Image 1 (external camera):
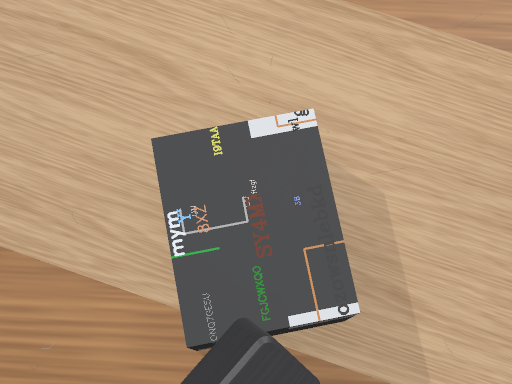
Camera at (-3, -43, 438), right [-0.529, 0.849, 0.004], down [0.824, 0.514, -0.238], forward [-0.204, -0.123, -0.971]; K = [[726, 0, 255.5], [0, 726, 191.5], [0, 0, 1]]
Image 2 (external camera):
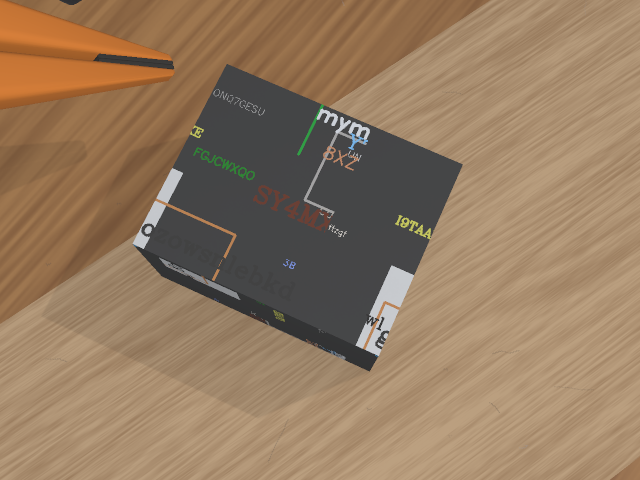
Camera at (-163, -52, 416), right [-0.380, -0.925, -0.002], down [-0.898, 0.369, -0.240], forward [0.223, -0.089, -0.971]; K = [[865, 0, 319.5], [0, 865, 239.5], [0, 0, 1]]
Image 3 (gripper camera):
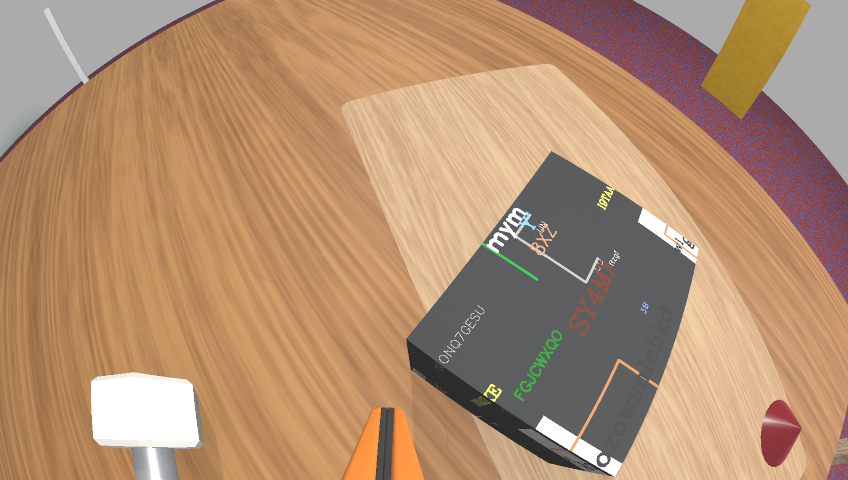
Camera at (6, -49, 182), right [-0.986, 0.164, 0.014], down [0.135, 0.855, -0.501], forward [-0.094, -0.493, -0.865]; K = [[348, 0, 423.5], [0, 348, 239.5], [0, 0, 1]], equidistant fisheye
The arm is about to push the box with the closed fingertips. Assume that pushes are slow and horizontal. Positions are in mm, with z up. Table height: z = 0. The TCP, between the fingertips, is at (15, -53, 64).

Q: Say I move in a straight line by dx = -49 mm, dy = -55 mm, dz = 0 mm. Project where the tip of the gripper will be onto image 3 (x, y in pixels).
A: (493, 247)

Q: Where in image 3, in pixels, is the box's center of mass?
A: (558, 316)

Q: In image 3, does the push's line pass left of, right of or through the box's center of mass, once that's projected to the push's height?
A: Left of it

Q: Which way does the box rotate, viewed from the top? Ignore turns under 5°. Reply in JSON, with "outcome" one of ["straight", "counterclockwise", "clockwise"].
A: {"outcome": "clockwise"}

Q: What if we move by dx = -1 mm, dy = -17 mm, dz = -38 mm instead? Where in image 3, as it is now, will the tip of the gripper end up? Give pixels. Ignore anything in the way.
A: (393, 376)

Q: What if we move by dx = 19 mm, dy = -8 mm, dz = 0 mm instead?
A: (329, 393)
